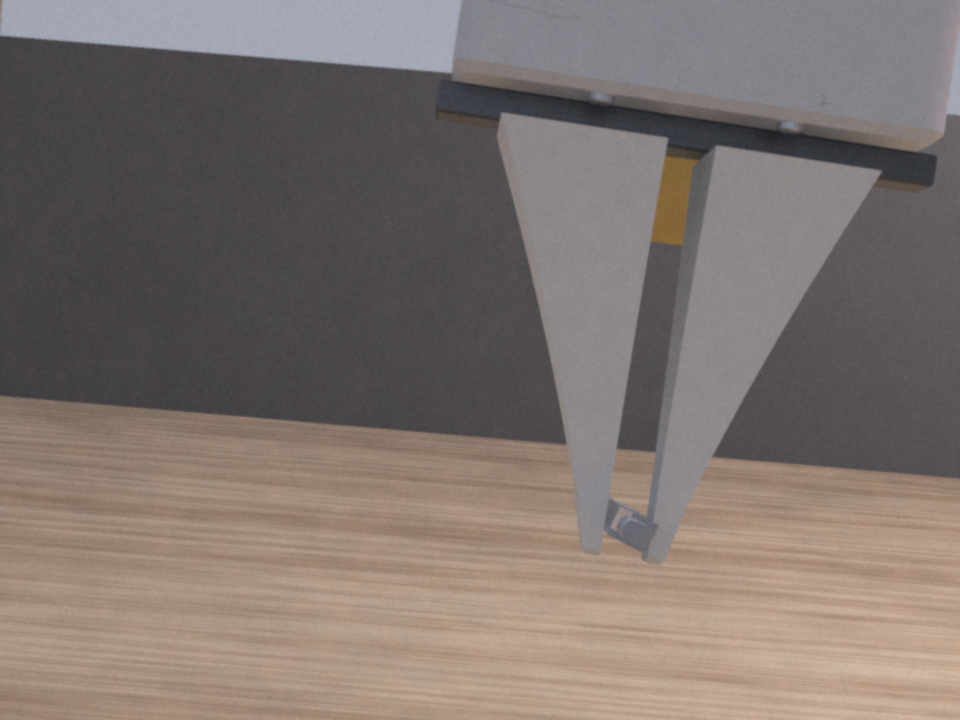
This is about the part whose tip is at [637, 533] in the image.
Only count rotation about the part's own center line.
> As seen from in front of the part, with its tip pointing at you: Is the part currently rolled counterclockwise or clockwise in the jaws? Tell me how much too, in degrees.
18° clockwise
